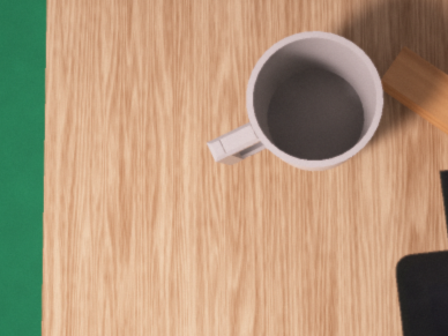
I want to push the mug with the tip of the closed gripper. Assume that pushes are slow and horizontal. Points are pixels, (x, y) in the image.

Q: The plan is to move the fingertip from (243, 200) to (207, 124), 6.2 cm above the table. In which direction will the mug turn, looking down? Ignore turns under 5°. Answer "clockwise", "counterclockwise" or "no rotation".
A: clockwise
